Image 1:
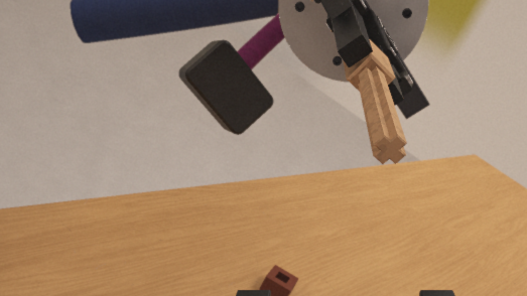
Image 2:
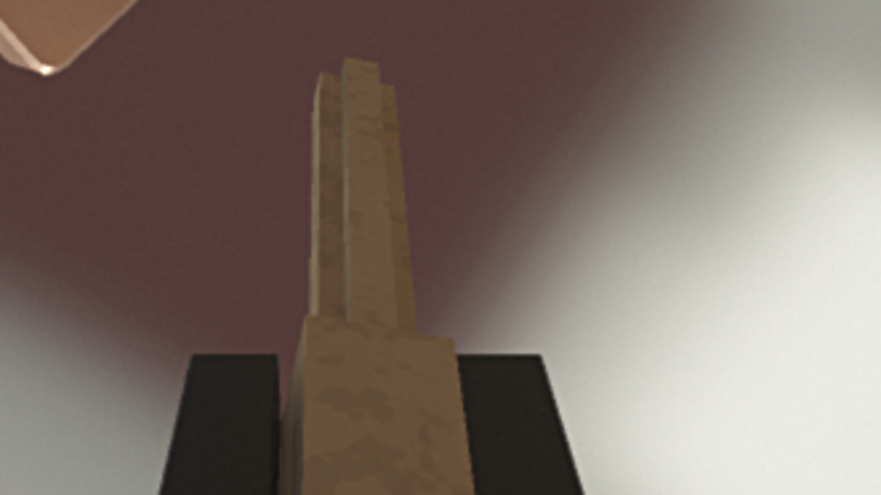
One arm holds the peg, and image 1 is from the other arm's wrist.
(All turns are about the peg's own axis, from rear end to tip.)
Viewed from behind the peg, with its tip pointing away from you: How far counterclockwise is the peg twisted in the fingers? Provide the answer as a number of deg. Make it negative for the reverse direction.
-12

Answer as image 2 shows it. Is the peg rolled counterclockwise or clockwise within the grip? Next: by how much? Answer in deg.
12° clockwise

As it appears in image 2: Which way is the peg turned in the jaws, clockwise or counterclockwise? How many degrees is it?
12° clockwise
